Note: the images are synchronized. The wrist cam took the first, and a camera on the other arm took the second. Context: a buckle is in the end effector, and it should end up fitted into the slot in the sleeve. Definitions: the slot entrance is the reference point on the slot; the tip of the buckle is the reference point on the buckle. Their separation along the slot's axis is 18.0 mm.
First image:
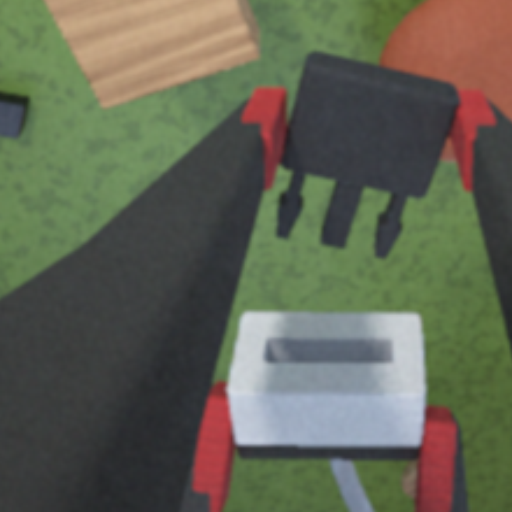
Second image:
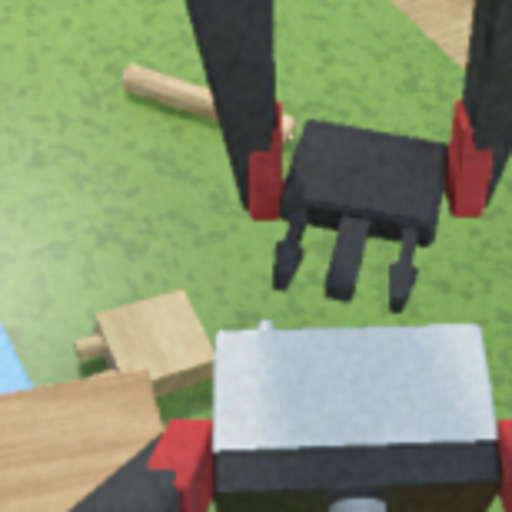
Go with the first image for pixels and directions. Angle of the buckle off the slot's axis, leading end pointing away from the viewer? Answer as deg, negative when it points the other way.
-6
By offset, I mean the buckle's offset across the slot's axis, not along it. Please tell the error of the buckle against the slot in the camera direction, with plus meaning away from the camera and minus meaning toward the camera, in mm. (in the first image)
+12 mm
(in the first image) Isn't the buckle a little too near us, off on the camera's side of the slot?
No
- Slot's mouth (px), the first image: [328, 350]
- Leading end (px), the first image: [331, 240]
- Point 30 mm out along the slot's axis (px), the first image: [325, 250]
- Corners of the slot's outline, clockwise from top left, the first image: [265, 337], [393, 338], [394, 363], [262, 362]
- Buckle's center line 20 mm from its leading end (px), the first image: [356, 163]
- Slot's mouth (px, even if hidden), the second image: [346, 353]
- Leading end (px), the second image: [337, 294]
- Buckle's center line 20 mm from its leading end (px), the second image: [358, 214]
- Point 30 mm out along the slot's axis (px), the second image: [336, 198]
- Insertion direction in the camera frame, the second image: [0.06, 0.84, -0.54]
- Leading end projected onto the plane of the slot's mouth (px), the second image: [343, 387]
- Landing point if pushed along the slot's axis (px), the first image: [333, 296]
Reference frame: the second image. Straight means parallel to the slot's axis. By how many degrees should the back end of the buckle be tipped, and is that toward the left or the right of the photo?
14°, toward the left.
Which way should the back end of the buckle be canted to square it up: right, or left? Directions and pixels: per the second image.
It should be canted left.
